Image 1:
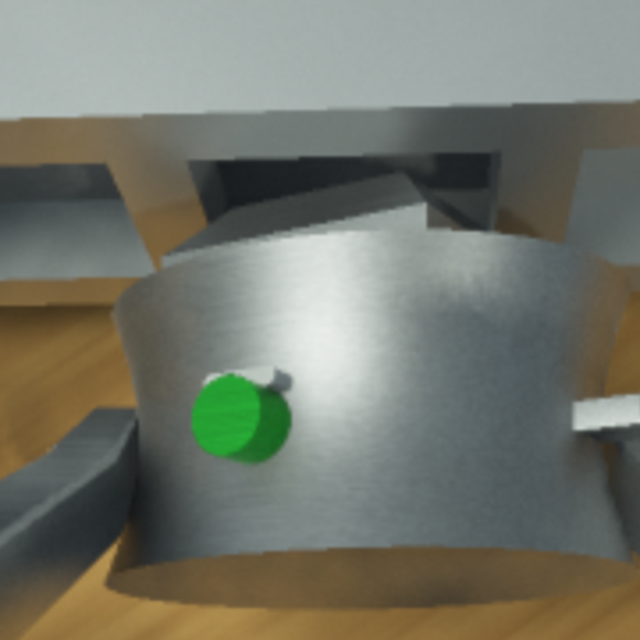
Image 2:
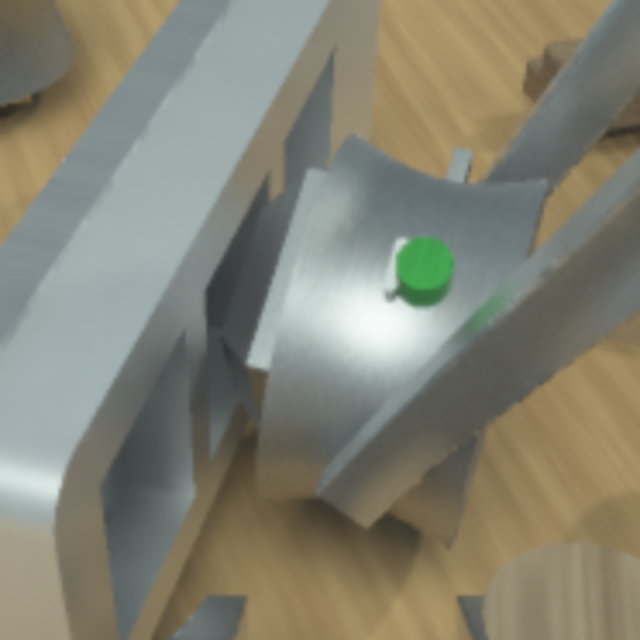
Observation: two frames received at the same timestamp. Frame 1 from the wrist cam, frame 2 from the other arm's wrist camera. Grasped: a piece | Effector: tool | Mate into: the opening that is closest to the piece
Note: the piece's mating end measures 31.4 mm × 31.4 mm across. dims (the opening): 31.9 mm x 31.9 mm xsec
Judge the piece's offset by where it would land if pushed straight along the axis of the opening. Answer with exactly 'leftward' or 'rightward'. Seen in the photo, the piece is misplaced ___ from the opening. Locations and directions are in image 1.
rightward
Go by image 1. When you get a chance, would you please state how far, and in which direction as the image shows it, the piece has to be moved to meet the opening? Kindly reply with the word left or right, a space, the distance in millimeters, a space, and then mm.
left 1.6 mm
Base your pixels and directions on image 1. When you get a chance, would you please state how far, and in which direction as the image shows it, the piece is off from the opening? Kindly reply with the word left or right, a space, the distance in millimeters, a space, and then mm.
right 1.6 mm
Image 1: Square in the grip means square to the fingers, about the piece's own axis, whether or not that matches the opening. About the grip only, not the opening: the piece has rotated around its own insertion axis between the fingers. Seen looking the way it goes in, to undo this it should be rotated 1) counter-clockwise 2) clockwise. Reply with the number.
2
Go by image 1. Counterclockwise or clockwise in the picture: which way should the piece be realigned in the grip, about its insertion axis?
clockwise
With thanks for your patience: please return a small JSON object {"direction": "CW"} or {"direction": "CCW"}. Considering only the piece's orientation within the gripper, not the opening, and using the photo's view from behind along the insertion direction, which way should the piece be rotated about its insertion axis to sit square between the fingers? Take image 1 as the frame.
{"direction": "CW"}
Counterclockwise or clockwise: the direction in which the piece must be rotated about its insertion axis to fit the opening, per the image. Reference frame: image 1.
clockwise
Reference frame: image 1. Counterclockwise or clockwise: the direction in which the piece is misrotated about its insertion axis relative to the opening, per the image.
counterclockwise
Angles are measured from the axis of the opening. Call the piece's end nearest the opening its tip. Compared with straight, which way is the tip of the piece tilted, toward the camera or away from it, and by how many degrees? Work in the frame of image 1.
Toward the camera, 3°
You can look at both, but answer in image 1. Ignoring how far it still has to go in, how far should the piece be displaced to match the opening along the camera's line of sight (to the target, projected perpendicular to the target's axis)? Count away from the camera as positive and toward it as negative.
+1.3 mm
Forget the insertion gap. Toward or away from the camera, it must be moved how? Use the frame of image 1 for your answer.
Away from the camera
